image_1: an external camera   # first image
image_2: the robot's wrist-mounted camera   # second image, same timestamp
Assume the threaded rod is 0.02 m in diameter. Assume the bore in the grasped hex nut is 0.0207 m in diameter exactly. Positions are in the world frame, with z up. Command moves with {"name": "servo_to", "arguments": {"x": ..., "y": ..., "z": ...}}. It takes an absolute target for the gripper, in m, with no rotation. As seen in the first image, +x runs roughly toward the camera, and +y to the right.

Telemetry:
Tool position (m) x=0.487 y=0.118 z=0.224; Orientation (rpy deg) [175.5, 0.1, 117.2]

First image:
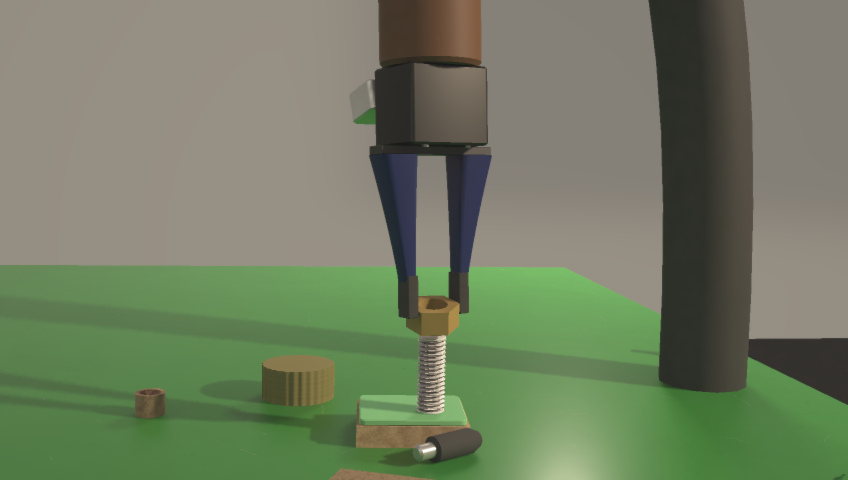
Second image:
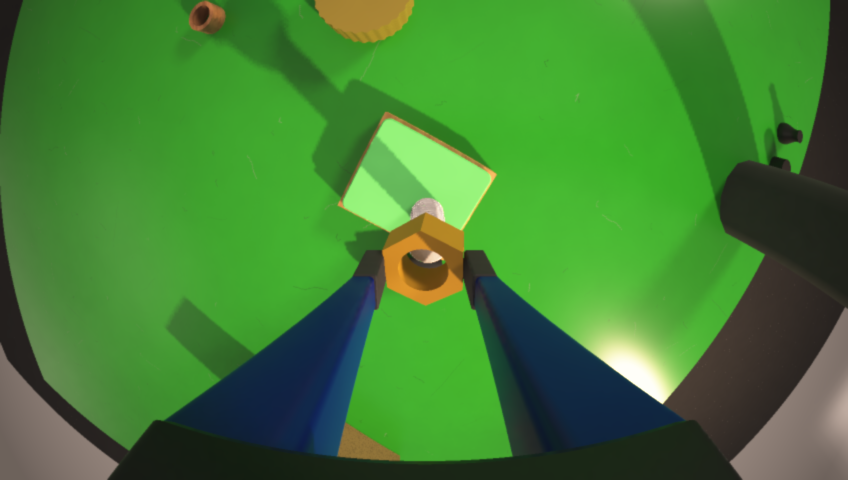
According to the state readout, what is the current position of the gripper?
x=0.487 y=0.118 z=0.224
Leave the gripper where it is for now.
{"name": "servo_to", "arguments": {"x": 0.487, "y": 0.118, "z": 0.224}}
